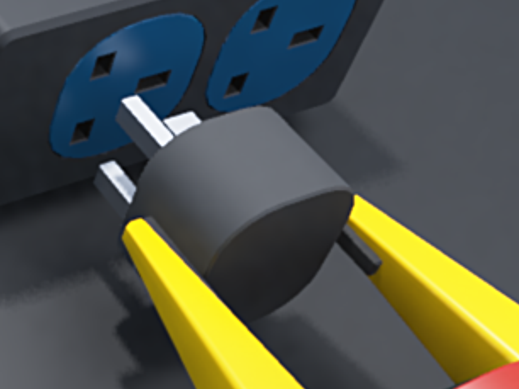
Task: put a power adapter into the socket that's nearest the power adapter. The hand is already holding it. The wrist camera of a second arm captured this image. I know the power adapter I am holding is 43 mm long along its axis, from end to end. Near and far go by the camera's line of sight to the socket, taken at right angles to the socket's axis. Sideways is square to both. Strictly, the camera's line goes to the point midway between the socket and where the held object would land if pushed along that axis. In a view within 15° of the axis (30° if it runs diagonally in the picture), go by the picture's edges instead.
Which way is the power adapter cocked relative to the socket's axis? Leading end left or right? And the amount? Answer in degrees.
0°

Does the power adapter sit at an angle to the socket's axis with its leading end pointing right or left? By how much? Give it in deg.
0°

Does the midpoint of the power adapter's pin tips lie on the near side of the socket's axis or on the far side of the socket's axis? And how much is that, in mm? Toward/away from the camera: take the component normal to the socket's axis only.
3.5 mm to the far side

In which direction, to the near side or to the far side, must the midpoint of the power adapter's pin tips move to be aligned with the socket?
Near side
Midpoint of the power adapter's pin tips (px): (147, 129)

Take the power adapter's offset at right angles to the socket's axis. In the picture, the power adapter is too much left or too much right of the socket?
Too much left

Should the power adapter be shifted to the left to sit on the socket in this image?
No
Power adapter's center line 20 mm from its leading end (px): (200, 189)
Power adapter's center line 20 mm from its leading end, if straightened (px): (200, 189)
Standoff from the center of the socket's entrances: 9.7 mm

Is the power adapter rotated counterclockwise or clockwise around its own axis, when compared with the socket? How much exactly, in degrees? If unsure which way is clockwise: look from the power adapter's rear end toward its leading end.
0°
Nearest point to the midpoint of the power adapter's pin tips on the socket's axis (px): (150, 117)
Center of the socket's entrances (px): (126, 89)
